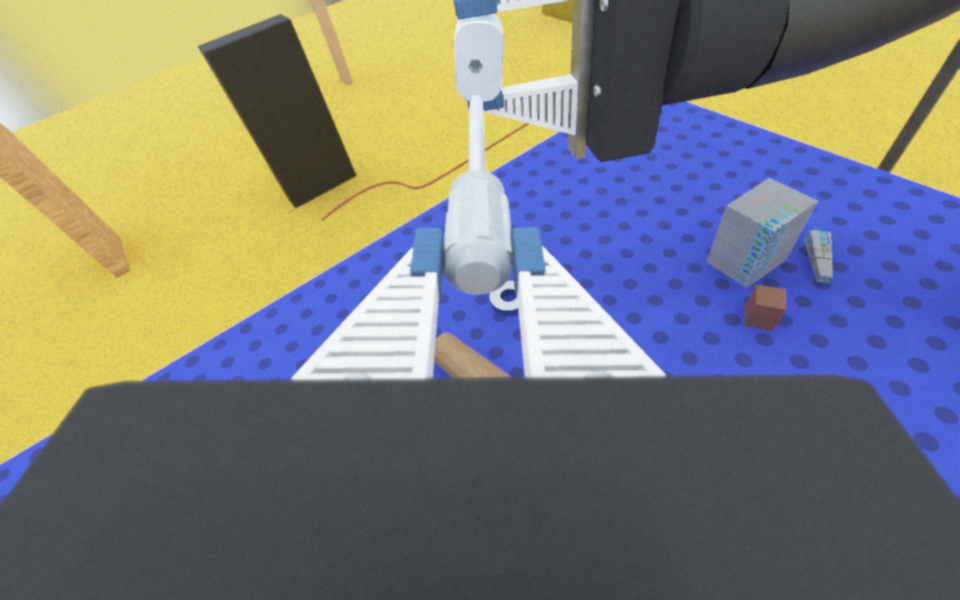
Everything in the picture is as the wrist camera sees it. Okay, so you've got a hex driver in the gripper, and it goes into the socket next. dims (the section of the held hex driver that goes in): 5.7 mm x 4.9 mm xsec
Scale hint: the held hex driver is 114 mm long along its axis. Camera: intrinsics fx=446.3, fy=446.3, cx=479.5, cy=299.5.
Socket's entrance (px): (475, 66)
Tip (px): (476, 100)
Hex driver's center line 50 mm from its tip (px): (476, 155)
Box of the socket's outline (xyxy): [468, 59, 482, 73]
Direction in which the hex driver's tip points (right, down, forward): [-0.01, -0.70, 0.72]
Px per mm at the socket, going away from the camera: 2.5
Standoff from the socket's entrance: 15.8 mm
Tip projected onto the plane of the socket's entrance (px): (476, 86)
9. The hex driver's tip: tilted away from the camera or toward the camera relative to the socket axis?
Away
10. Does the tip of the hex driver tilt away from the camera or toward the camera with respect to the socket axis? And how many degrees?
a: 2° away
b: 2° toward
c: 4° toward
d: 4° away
a
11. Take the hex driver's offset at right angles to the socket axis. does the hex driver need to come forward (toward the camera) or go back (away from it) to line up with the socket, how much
forward, 8.3 mm
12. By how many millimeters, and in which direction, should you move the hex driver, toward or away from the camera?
8.3 mm toward the camera
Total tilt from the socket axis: 2°
